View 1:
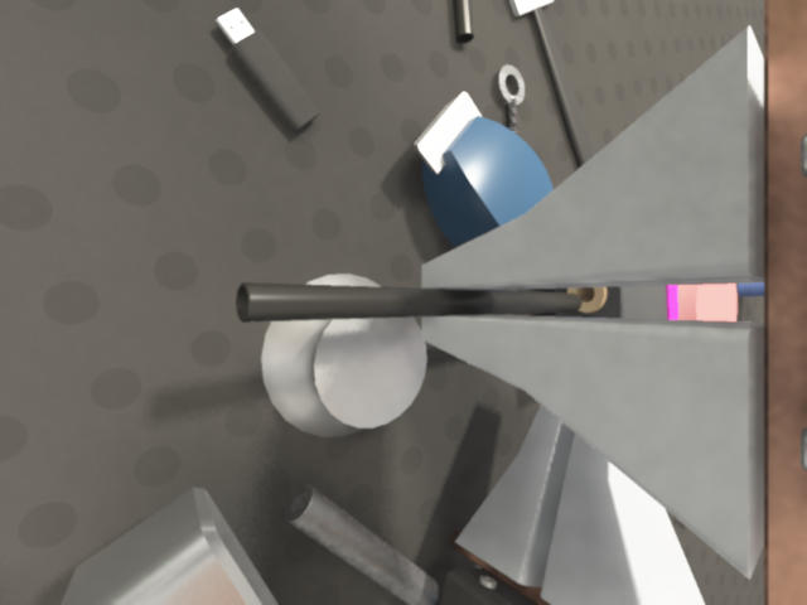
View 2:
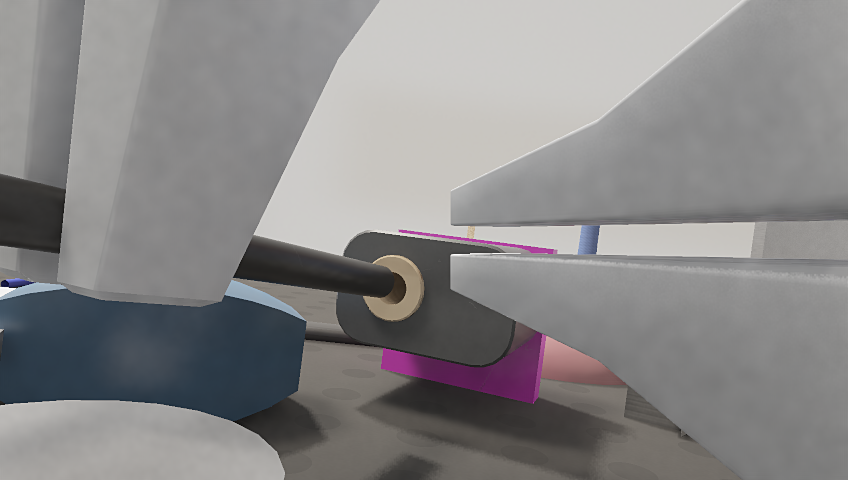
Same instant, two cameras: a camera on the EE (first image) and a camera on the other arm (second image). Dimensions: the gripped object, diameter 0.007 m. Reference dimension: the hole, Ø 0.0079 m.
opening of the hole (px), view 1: [585, 292]
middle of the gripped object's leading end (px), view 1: [572, 302]
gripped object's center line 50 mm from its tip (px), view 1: [488, 302]
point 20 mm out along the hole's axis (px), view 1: [553, 297]
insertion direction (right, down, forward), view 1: [0.83, -0.09, 0.56]
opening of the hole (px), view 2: [391, 288]
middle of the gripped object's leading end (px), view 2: [380, 281]
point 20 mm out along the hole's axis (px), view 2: [350, 292]
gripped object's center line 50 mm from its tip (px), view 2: [200, 247]
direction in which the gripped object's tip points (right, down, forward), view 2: [0.43, 0.16, 0.89]
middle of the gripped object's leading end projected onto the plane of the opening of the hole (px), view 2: [402, 280]
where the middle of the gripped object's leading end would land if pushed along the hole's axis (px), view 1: [591, 299]
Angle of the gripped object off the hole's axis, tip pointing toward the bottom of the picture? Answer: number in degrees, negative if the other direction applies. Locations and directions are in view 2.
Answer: 7.5
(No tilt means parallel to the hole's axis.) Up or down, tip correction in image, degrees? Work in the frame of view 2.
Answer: Up 7.5°
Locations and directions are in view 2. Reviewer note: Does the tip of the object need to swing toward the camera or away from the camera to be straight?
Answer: The tip needs to swing 3.8° away from the camera.
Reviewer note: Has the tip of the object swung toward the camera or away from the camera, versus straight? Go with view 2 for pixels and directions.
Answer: The tip has swung 3.8° toward the camera.
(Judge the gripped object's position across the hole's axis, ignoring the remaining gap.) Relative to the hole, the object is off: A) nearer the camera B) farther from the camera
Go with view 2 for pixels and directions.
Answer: A
